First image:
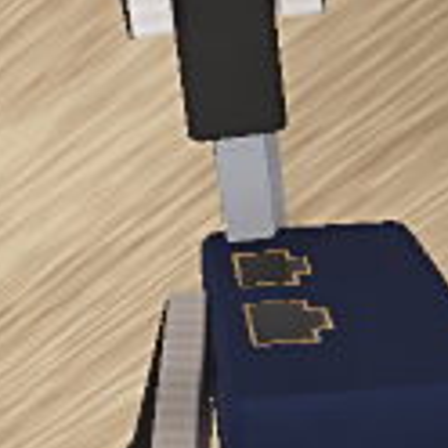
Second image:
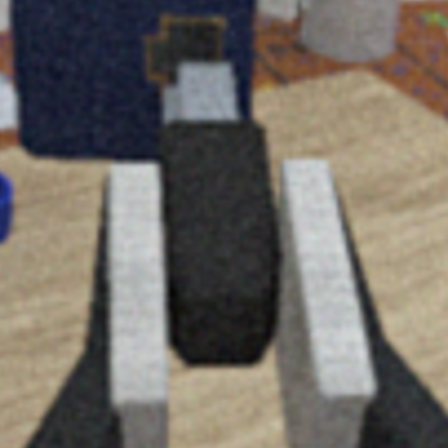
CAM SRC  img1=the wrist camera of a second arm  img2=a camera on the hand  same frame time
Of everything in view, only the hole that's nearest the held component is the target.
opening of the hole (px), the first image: (264, 268)
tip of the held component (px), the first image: (247, 227)
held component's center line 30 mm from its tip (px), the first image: (222, 18)
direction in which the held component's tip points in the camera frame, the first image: [0.11, 0.95, 0.28]
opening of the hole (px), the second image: (191, 59)
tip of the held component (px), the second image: (204, 100)
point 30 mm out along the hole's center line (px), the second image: (181, 194)
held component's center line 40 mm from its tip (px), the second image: (221, 303)
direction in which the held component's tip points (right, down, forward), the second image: [0.00, -0.53, 0.85]
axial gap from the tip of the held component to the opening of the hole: 5.2 mm
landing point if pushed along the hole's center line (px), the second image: (205, 79)
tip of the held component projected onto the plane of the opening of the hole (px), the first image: (248, 261)
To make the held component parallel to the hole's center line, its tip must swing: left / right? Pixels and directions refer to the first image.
left
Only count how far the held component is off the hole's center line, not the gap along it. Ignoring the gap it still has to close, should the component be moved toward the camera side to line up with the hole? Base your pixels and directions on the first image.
Yes
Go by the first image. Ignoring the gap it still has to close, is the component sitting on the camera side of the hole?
No
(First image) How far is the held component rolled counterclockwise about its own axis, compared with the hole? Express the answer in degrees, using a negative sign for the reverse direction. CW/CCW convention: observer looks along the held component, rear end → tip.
0
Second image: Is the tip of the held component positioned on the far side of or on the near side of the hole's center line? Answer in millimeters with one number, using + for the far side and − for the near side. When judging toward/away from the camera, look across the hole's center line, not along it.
3.1
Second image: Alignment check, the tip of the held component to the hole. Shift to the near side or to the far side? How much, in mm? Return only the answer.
near side, 3.1 mm
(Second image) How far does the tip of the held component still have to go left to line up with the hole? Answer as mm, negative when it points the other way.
2.1
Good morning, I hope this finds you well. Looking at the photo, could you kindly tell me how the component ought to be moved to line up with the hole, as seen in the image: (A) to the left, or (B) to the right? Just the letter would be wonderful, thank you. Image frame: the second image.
A
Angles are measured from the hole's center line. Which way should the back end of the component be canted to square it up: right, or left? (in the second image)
It should be canted left.
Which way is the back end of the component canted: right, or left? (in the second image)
It's canted right.
